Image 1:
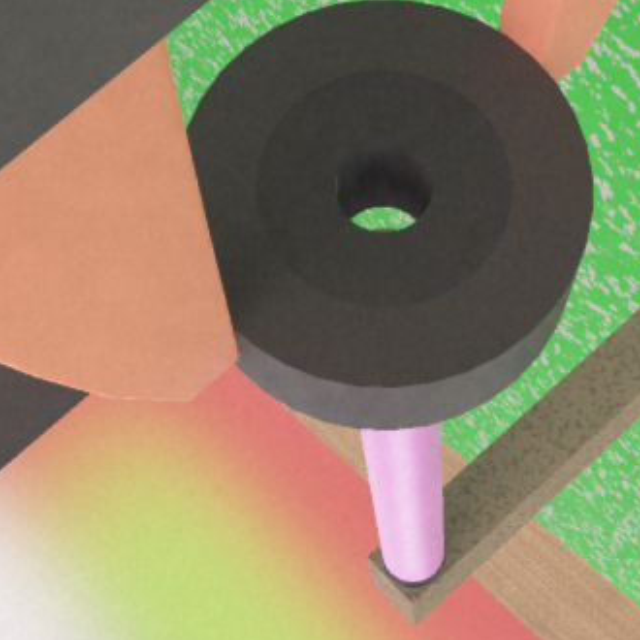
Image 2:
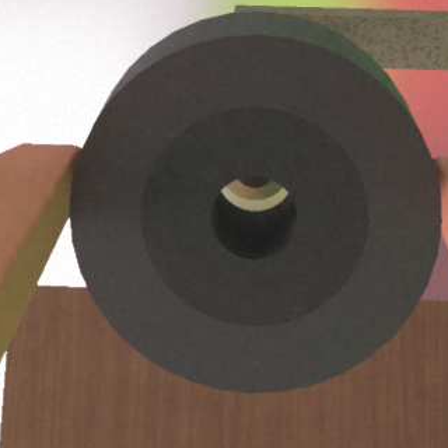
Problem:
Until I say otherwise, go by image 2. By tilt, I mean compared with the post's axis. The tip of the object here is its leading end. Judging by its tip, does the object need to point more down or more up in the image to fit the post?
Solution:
down
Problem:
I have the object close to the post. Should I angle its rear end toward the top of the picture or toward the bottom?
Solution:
Top
